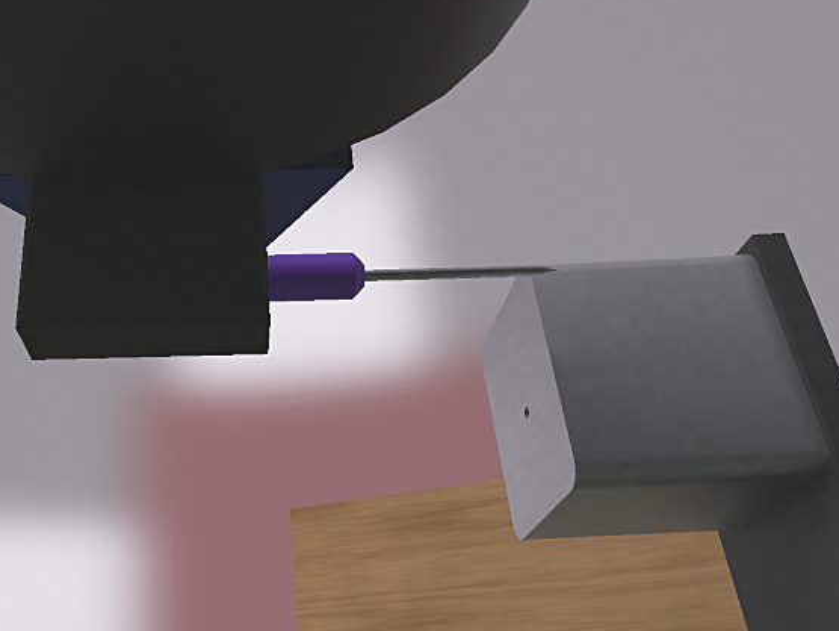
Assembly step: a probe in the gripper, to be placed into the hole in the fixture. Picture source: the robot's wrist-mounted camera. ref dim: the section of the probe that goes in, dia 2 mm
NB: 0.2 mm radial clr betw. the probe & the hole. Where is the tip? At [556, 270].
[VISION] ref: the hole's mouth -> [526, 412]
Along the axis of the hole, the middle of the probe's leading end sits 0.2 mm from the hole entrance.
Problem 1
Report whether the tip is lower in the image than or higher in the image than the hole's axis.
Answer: Higher
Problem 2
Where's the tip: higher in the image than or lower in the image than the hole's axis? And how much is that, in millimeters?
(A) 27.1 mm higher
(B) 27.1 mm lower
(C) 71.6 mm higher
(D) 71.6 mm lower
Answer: A
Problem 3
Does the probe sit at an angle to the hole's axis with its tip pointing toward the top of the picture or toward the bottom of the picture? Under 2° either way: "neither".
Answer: neither
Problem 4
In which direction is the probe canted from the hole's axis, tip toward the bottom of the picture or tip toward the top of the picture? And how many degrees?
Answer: Down, 1.0°
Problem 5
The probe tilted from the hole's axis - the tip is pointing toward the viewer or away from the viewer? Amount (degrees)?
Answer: Away, 1.0°
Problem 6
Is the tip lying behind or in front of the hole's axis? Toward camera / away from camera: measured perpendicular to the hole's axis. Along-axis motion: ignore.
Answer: In front
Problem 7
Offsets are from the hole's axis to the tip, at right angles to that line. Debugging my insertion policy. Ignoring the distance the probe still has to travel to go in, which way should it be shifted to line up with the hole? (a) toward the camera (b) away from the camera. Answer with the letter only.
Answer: b
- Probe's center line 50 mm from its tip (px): [282, 278]
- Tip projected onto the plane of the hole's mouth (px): [557, 270]
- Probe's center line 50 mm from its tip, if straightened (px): [282, 283]
